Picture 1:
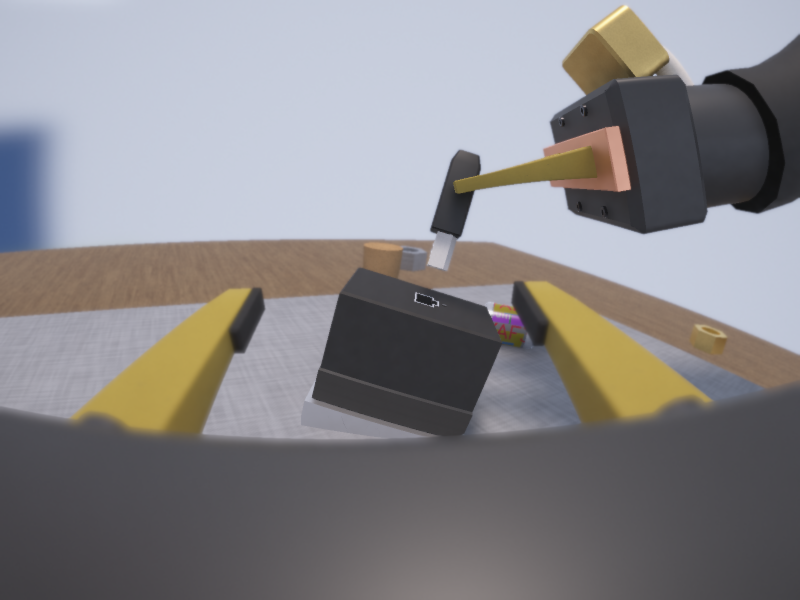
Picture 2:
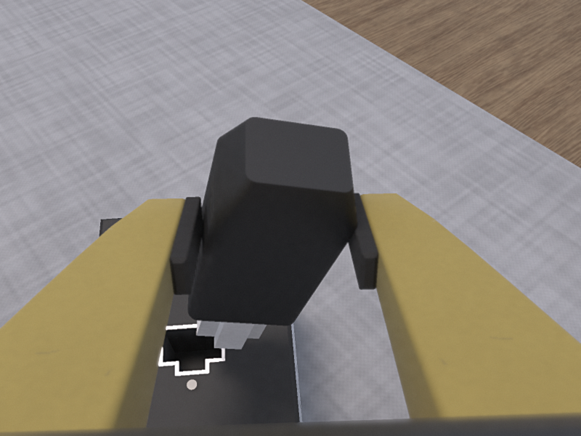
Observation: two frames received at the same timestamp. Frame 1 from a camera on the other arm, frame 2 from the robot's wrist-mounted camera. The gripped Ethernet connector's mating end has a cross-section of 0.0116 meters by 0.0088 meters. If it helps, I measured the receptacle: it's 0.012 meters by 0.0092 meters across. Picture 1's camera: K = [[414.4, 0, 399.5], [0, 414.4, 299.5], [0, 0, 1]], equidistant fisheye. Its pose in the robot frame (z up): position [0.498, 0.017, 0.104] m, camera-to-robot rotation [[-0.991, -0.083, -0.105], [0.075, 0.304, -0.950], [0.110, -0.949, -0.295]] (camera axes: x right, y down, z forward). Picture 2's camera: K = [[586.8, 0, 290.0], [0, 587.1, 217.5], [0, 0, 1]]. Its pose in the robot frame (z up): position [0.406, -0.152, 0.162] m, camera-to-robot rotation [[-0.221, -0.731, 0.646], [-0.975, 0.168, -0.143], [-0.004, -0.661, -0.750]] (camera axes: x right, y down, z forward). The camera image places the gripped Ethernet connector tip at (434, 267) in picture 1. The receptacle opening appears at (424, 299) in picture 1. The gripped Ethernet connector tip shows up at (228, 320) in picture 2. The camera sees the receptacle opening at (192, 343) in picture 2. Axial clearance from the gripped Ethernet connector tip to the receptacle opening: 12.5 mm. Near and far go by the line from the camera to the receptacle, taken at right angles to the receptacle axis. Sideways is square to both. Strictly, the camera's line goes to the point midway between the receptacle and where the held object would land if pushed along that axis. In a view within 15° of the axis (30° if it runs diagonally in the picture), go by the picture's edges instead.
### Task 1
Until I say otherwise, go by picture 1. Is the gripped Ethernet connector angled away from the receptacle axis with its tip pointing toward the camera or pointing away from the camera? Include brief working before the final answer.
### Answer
If it were straight, the gripped Ethernet connector would be seen about 79° from end-on
It's seen about 92° from end-on
Its tail end leans 92 - 79 = 13° away from the camera, so its tip points toward the camera
=> Toward

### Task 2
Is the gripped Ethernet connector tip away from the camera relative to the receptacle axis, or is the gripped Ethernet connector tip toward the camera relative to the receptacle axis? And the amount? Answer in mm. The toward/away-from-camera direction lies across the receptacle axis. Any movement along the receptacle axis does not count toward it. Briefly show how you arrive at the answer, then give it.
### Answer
Picture 1: tip at (434, 267), receptacle at (424, 299)
Picture 2: tip at (228, 320), receptacle at (192, 343)
Let g be the gap along the axis, d the offset away from picture 1's camera, and s the offset to the right in picture 1
s ≈ -0.3 mm
In picture 1 it looks 14.3 mm out along the axis: 0.96 g + 0.28 d = 14.3
In picture 2 it looks 7.7 mm across the axis (right is positive): 0.9 d - 0.43 s = 7.7
Solving: g = 12.4 mm, d = 8.4 mm
=> Away, 8.4 mm

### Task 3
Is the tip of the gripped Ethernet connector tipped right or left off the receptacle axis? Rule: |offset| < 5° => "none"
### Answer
none

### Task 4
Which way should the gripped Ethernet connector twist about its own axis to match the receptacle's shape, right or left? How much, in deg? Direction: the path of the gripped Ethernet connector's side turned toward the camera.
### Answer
Right, 3°
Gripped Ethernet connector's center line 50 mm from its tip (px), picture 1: (466, 159)
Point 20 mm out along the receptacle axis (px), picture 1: (439, 254)
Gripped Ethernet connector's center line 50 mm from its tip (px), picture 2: (295, 162)
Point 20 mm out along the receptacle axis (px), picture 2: (177, 306)
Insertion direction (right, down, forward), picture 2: [-0.01, 0.51, 0.86]
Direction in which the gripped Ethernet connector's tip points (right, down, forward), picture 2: [-0.25, 0.52, 0.82]
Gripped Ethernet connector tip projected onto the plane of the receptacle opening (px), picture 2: (232, 342)
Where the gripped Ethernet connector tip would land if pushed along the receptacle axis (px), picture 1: (425, 294)

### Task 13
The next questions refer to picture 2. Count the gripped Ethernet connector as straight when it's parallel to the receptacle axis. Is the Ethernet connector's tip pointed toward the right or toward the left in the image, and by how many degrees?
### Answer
Toward the left, 13°

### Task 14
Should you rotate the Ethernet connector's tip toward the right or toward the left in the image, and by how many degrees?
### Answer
Toward the right, 13°
